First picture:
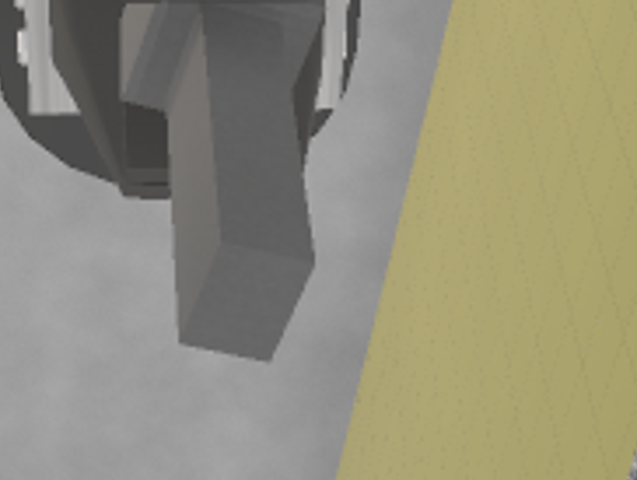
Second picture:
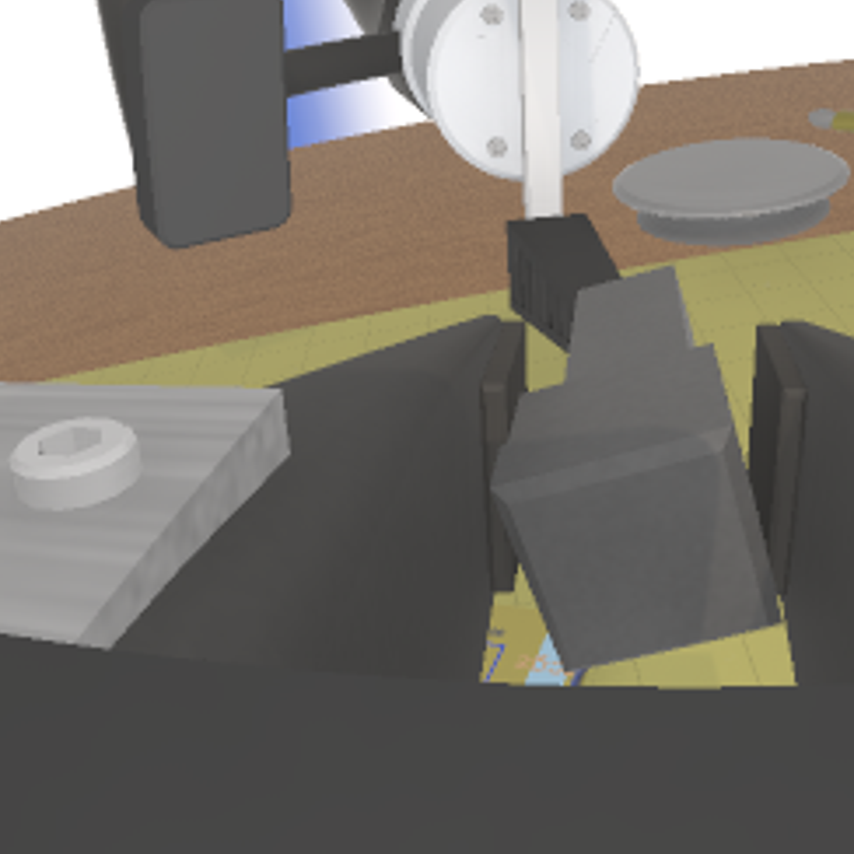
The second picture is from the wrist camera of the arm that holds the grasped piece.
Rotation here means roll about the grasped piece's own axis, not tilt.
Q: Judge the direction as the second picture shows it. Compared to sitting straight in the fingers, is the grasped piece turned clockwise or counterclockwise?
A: counterclockwise
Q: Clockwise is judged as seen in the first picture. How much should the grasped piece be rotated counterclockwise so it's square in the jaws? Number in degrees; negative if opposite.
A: 17
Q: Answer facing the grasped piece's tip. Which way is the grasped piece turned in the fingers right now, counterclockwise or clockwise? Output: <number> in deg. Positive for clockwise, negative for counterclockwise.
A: 17
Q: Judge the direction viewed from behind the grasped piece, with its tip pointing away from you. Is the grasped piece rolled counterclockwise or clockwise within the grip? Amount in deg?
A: counterclockwise, 17°
